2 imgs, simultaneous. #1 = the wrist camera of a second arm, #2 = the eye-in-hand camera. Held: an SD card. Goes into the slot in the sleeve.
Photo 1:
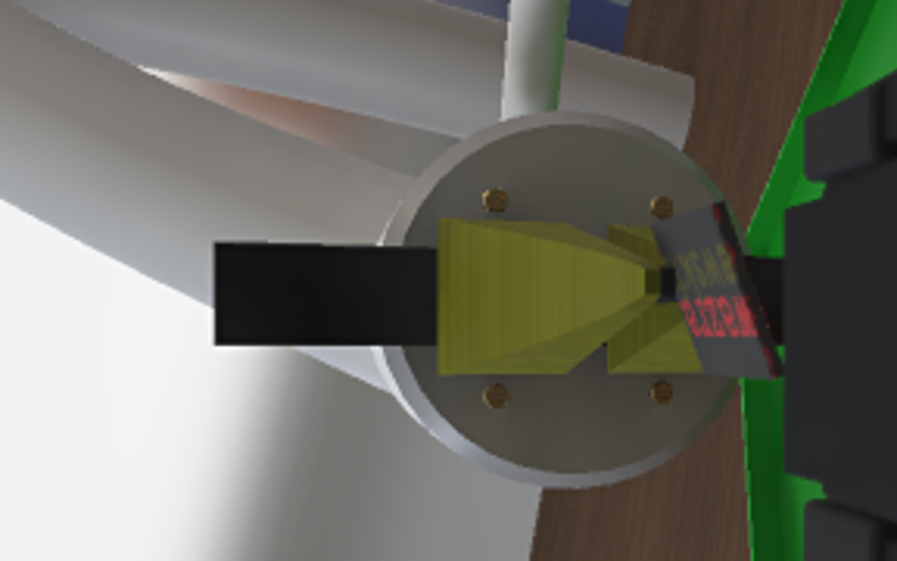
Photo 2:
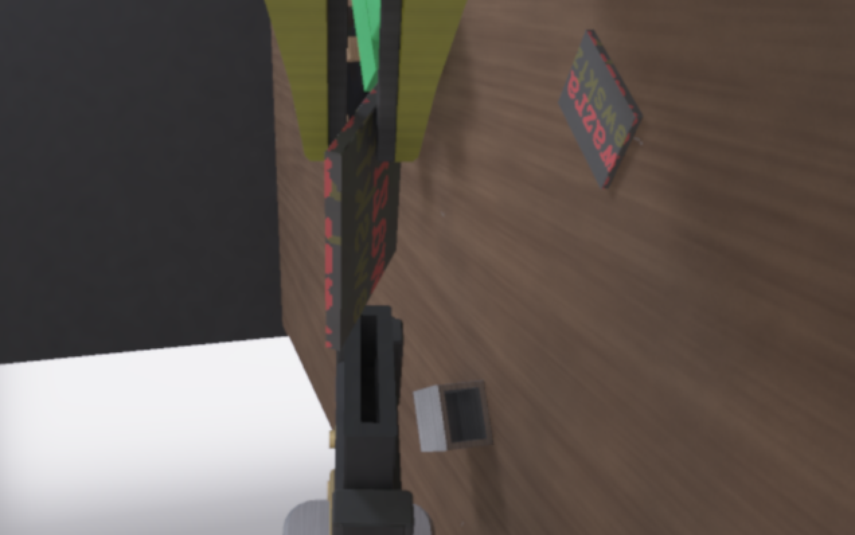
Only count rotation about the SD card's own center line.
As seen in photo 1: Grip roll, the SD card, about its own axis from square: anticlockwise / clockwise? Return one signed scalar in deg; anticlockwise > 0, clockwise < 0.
+21
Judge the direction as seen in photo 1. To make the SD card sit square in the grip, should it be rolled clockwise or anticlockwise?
clockwise
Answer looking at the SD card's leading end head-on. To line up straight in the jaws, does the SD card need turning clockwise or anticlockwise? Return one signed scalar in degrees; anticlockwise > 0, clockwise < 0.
-21
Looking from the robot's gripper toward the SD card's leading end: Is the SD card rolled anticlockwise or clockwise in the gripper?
clockwise
